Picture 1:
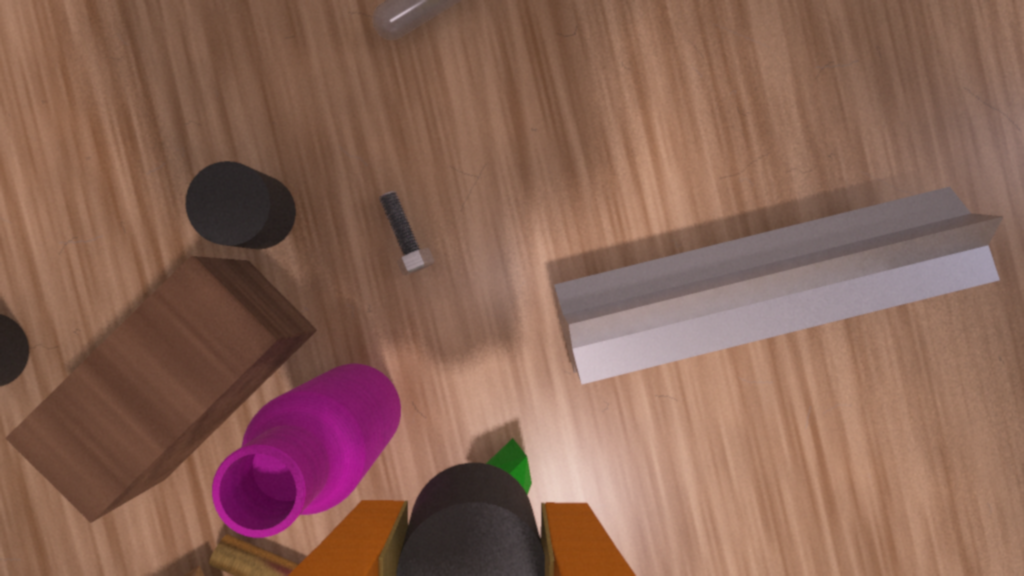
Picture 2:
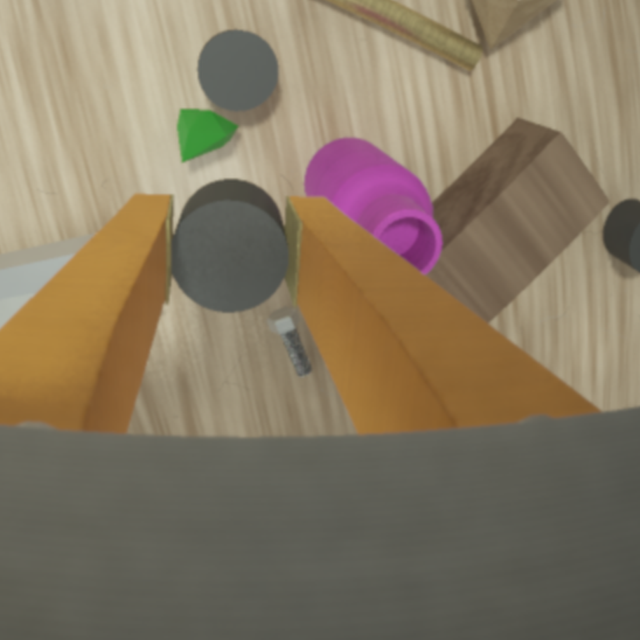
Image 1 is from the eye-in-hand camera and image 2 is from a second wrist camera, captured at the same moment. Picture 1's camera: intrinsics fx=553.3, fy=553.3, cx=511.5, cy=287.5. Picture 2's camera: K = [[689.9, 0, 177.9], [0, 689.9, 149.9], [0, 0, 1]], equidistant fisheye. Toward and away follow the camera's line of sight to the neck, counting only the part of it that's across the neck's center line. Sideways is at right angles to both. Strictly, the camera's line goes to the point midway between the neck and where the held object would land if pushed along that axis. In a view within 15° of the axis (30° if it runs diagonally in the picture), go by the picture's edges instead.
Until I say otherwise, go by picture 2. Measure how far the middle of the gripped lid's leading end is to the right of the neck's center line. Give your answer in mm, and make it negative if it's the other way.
-33.6
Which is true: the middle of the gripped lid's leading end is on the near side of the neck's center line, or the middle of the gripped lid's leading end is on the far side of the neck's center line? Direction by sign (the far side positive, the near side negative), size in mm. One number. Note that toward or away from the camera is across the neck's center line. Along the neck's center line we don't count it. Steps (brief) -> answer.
Picture 2: leading end at (230, 229), neck at (406, 247)
Picture 1: leading end at (472, 523), neck at (257, 491)
Let g be the gap along the axis, d the offset away from picture 2's camera, and s the offset to the right in picture 2
s ≈ -33.6 mm
In picture 2 it looks -28.9 mm out along the axis: 0.43 g + 0.88 d + 0.21 s = -28.9
In picture 1 it looks -23.5 mm out along the axis: 0.51 g - 0.15 d + 0.85 s = -23.5
Solving: g = 2.3 mm, d = -25.9 mm
=> -25.9
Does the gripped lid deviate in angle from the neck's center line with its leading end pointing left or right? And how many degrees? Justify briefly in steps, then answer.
Leading end at (230, 229)
10 mm back along its center line: (229, 243)
If it were straight, that would be at (232, 243)
The difference has a component of 2.5 px left
At about 4.73 px/mm, that's 2.5 / 4.73 = 0.5 mm
Its rear end leans asin(0.5 / 10) = 3° that way, so its leading end points right
=> right, 3°
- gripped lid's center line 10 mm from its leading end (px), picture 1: (472, 548)
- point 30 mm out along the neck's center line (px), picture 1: (161, 573)
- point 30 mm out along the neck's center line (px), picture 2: (448, 295)
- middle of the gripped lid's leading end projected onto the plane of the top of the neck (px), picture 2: (230, 226)
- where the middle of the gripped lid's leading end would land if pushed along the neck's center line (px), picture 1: (473, 518)
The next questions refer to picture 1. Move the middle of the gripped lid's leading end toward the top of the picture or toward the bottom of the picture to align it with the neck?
up
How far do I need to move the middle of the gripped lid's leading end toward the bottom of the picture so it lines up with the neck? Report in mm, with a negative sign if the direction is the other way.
-5.4
